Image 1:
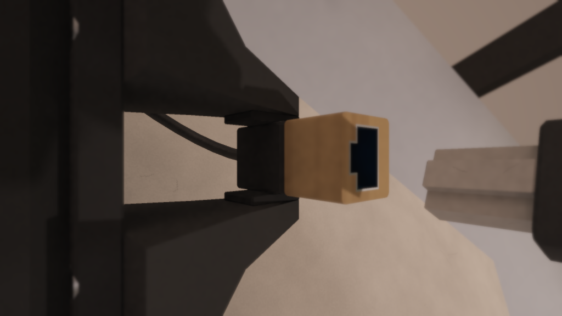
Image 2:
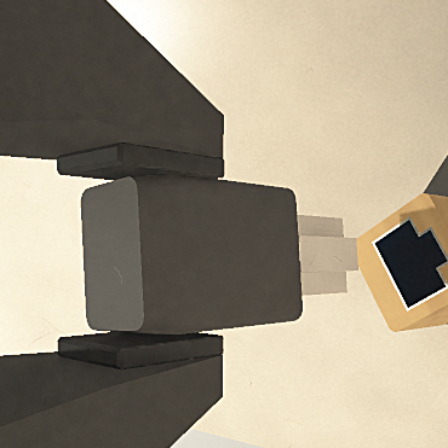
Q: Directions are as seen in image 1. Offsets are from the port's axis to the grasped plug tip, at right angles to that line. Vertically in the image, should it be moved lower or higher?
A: Higher
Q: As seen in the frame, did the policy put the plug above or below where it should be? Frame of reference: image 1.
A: Below
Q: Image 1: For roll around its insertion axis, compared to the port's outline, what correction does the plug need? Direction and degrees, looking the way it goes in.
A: Counterclockwise 26°
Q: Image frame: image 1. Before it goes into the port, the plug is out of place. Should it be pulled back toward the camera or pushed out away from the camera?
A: Pulled back
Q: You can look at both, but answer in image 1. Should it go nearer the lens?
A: Yes
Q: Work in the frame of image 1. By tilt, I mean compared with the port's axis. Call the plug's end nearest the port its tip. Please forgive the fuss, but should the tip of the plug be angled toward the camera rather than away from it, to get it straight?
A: Yes
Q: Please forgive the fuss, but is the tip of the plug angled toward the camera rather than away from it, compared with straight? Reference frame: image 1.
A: No
